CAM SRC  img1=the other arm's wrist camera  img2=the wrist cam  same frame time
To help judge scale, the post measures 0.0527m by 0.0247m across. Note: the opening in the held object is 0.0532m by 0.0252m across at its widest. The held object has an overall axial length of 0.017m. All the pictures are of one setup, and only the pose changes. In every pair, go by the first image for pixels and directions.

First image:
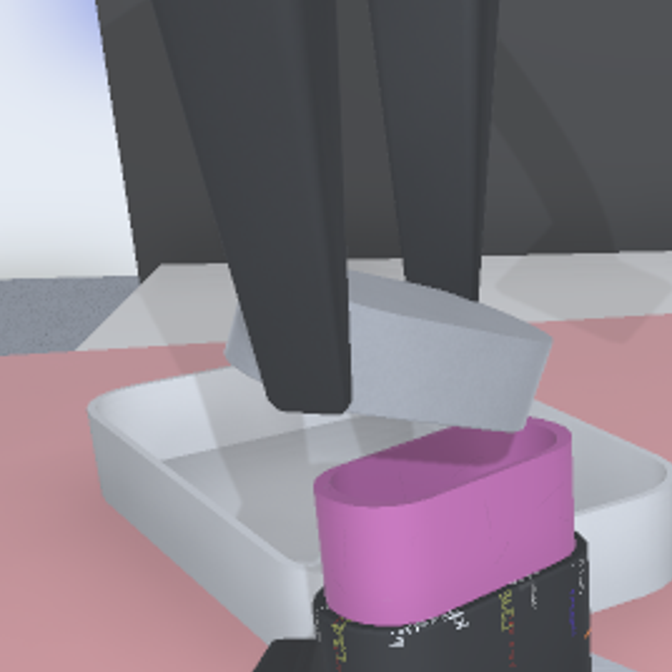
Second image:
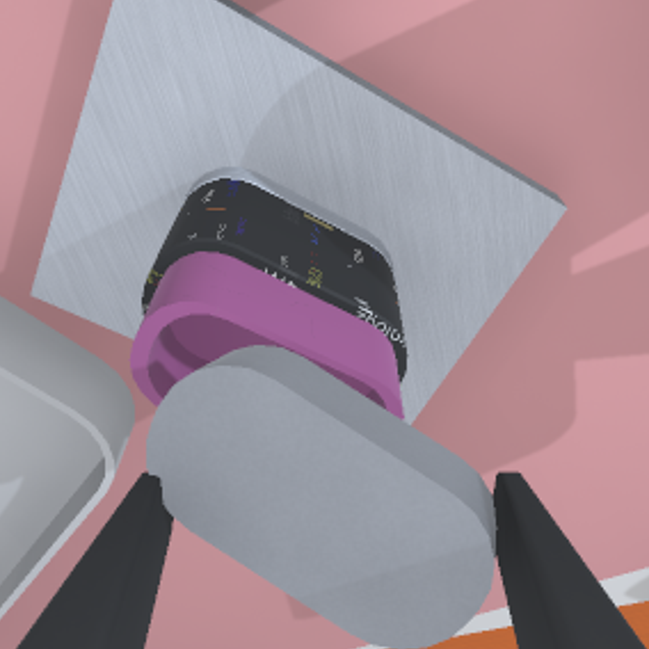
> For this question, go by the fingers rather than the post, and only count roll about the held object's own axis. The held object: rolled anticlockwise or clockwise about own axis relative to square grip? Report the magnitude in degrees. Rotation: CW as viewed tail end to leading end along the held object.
30 deg clockwise
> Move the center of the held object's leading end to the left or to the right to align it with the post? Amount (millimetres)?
10 mm right
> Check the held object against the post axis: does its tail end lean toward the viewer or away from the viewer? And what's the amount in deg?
6 deg away
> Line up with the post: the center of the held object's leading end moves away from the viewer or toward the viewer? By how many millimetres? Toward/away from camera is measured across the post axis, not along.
9 mm away
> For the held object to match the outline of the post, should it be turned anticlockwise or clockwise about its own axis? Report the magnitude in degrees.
0 deg
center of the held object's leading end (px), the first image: (381, 392)
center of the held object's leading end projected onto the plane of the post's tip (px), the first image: (389, 479)

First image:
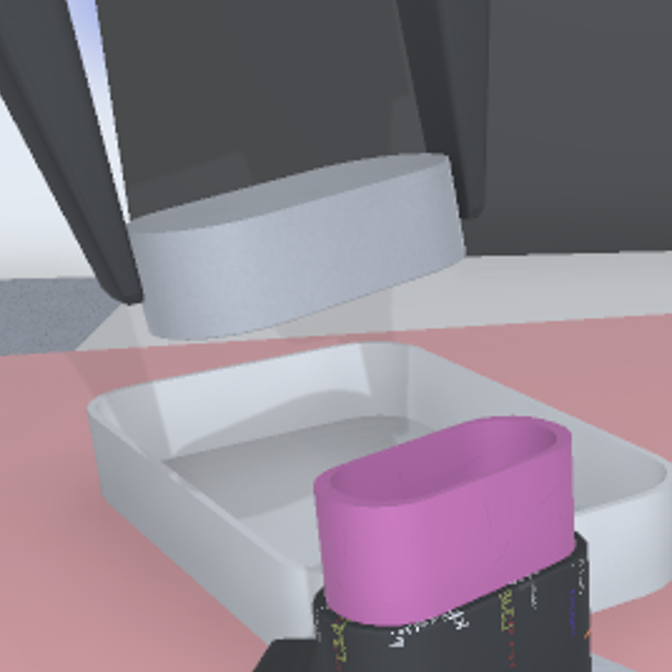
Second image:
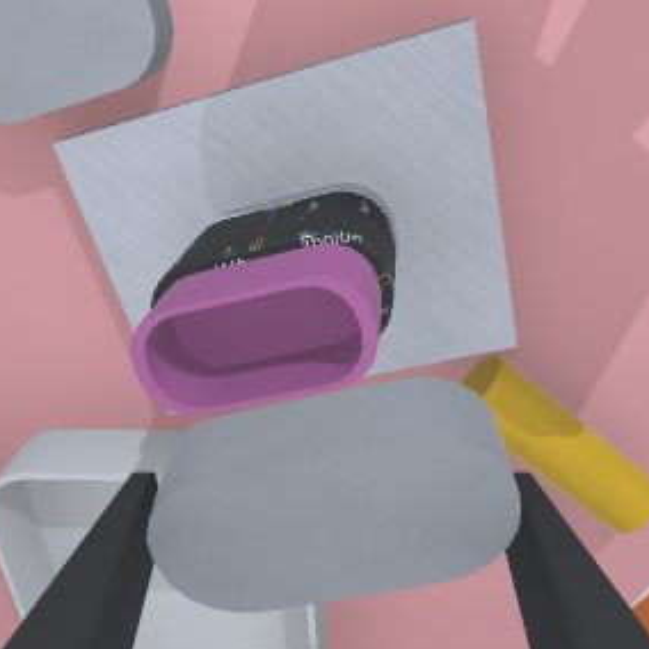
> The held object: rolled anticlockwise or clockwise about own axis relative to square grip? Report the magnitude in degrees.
14 deg anticlockwise
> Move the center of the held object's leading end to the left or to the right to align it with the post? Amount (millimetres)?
21 mm right
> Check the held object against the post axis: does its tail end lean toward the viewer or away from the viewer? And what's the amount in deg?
2 deg away
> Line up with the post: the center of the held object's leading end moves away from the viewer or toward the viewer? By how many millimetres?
2 mm away
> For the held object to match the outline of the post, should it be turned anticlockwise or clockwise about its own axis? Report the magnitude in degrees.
1 deg anticlockwise
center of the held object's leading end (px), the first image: (313, 290)
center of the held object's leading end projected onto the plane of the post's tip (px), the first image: (332, 469)

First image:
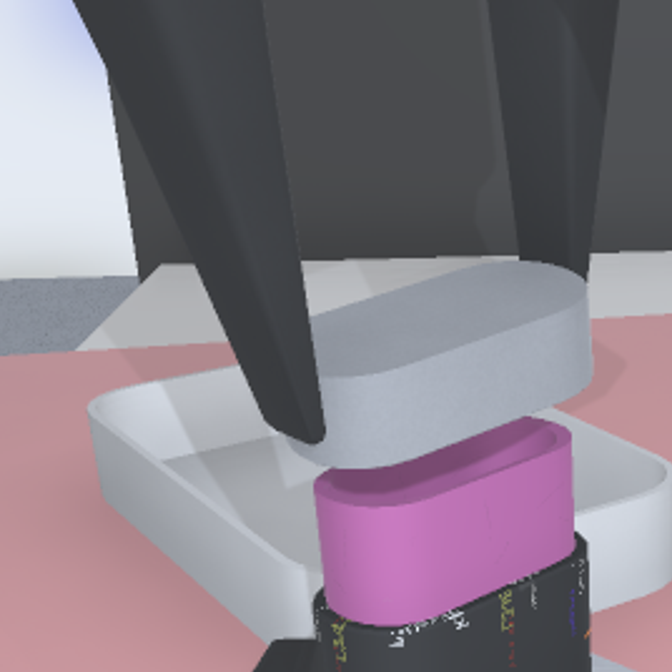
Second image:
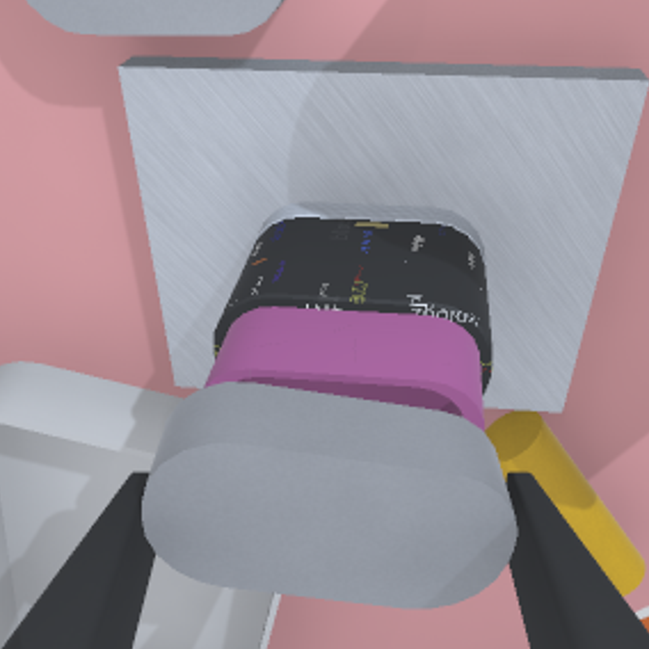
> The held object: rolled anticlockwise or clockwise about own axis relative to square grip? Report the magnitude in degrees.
10 deg clockwise
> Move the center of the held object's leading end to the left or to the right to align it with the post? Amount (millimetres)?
0 mm
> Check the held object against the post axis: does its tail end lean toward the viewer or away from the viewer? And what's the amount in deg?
7 deg toward
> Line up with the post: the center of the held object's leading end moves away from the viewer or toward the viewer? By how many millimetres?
0 mm
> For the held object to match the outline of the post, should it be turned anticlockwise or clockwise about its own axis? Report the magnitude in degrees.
10 deg anticlockwise
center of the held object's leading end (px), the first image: (443, 403)
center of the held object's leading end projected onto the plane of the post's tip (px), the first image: (447, 457)

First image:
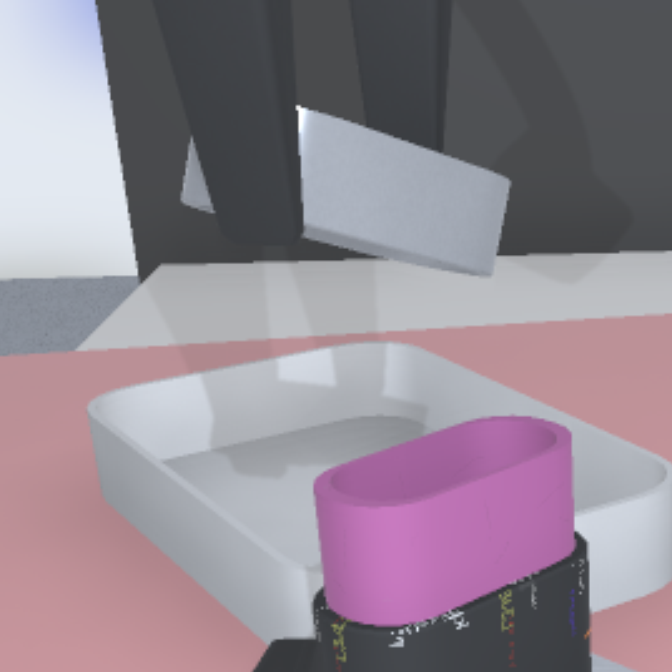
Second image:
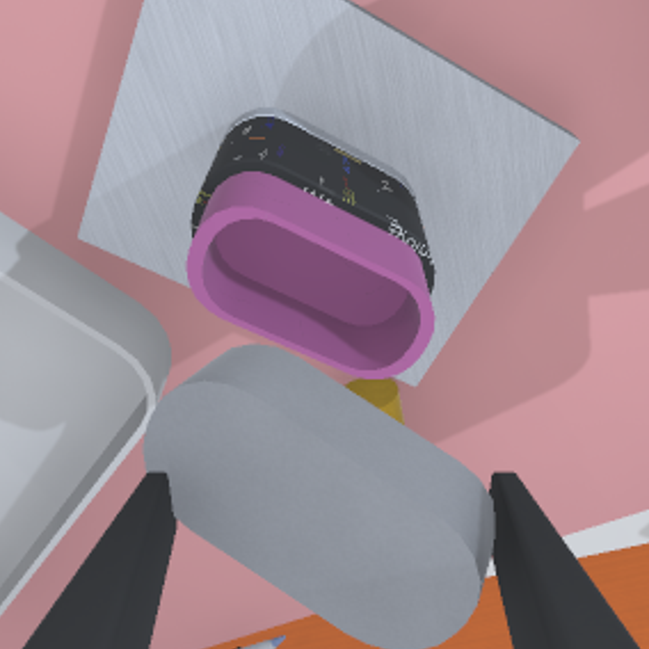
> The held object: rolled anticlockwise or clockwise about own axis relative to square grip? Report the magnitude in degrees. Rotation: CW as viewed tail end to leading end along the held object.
27 deg clockwise
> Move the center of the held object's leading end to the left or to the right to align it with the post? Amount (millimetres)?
15 mm right
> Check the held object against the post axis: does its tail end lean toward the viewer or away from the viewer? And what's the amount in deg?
16 deg away
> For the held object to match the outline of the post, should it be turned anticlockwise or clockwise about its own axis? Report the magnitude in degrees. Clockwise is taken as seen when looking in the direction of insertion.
1 deg clockwise
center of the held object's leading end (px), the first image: (345, 242)
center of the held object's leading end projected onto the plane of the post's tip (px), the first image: (366, 461)

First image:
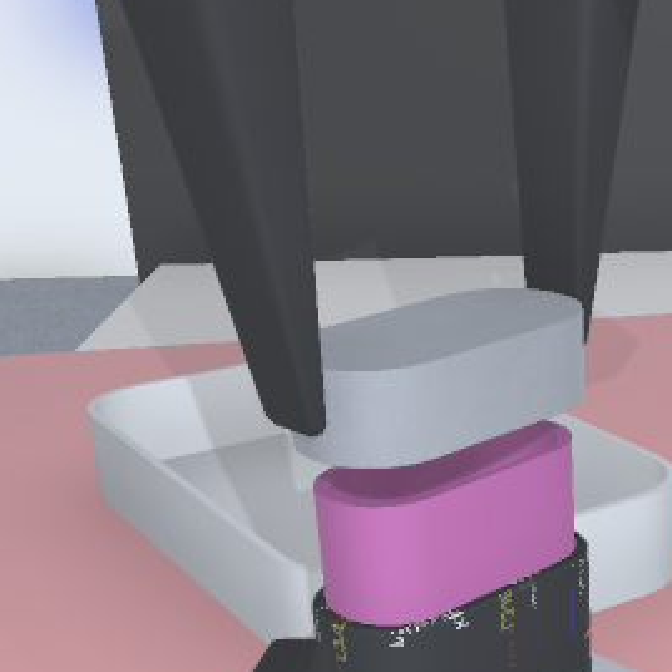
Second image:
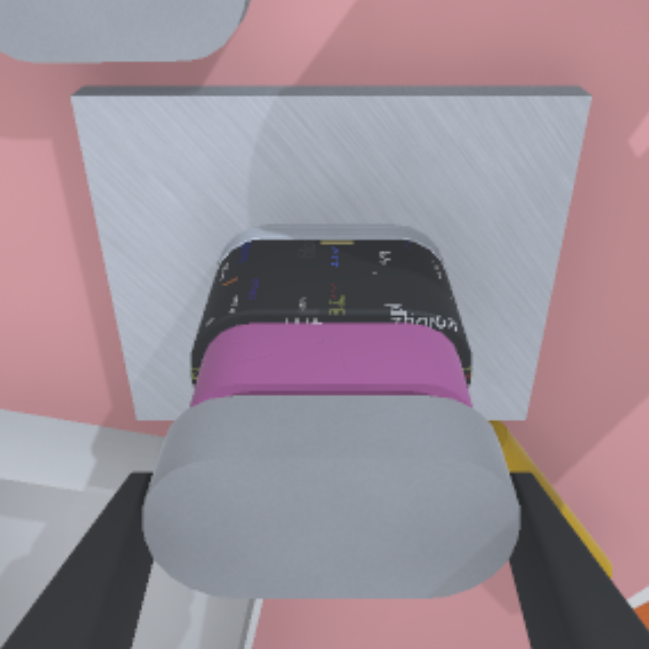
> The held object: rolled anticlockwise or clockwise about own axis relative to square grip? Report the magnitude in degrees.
0 deg
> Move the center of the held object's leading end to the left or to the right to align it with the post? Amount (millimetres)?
0 mm
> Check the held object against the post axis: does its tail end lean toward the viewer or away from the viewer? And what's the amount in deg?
0 deg
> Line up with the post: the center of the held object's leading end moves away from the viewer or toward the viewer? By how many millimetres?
0 mm
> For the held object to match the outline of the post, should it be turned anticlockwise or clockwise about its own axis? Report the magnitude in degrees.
0 deg
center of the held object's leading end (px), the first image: (444, 417)
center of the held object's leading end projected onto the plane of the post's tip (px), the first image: (447, 458)

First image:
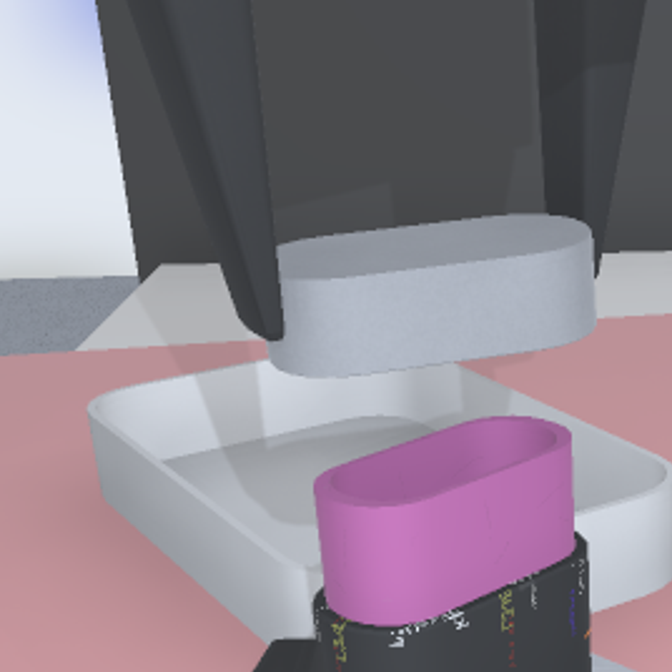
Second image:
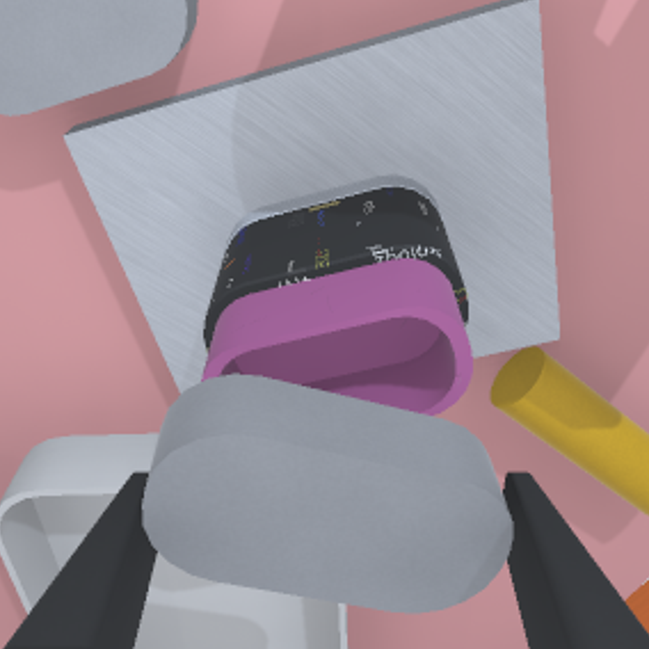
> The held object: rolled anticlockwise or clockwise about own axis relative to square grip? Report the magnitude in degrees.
17 deg clockwise
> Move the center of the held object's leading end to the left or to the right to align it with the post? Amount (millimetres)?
1 mm right
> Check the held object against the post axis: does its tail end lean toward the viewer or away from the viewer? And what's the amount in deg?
1 deg toward
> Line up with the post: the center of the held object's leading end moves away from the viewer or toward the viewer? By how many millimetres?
4 mm toward
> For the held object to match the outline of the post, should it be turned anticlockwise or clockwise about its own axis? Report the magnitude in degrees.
31 deg anticlockwise
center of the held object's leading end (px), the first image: (434, 338)
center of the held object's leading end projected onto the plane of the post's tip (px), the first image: (442, 450)
